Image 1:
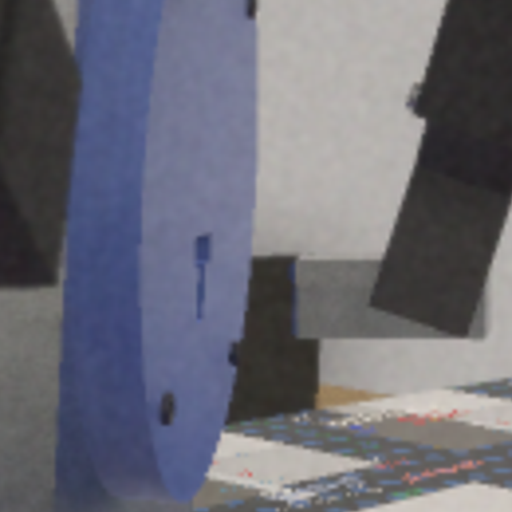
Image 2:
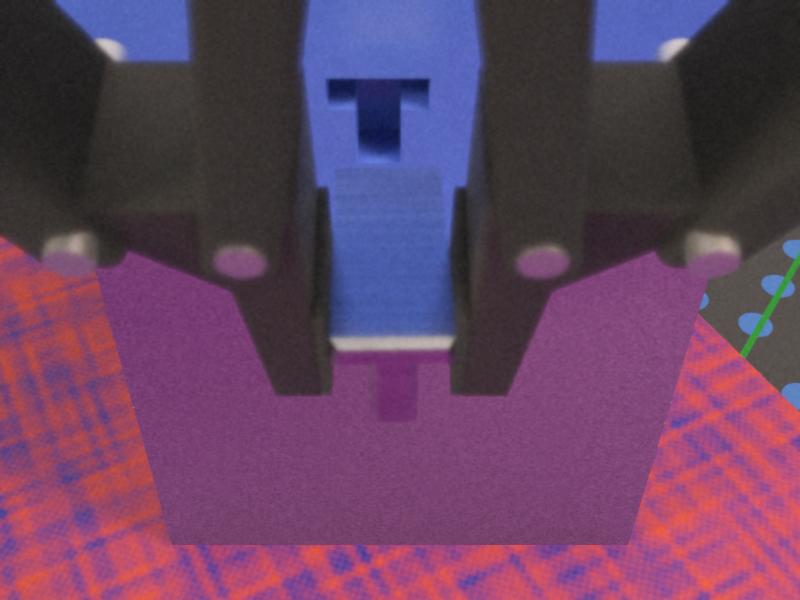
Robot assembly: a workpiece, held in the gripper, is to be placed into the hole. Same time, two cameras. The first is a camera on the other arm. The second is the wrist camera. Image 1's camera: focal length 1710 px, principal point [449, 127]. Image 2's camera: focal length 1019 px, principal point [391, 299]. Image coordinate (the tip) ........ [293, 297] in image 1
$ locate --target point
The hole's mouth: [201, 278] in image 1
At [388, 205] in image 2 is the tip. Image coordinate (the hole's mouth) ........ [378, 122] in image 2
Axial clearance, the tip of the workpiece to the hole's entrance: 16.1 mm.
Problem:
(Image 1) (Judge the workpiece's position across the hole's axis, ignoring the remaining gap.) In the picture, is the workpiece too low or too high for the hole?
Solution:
It's too low in the picture.
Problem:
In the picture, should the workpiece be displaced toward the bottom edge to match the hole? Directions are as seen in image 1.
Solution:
No
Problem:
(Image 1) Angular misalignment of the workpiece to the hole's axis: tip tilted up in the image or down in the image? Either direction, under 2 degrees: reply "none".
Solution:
down
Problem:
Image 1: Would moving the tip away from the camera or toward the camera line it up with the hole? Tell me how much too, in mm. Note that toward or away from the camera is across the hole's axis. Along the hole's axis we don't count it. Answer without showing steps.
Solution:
toward, 2 mm
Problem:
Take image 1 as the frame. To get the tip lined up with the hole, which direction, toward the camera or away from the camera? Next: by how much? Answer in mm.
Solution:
toward, 2 mm
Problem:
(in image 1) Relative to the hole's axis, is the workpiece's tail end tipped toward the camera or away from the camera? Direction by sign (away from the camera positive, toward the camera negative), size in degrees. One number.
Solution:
1
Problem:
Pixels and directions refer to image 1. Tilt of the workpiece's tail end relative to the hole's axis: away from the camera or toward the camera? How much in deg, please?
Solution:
away, 1 degree
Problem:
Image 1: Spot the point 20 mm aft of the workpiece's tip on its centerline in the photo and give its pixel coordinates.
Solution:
[408, 297]
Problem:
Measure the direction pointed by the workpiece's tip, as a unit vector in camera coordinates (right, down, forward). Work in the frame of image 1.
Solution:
[-1.00, 0.00, 0.02]
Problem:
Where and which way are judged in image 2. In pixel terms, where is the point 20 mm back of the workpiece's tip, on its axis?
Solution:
[390, 302]
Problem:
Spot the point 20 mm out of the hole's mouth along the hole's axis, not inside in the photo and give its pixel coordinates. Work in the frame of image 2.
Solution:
[377, 208]
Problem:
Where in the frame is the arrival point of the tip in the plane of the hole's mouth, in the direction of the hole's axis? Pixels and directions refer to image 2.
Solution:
[388, 136]
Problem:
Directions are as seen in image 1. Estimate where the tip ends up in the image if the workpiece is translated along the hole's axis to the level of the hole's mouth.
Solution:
[202, 292]
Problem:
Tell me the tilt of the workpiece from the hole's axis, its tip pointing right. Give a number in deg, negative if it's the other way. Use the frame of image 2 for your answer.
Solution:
-1
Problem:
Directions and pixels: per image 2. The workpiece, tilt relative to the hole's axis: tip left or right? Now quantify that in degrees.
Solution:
left, 1 degree
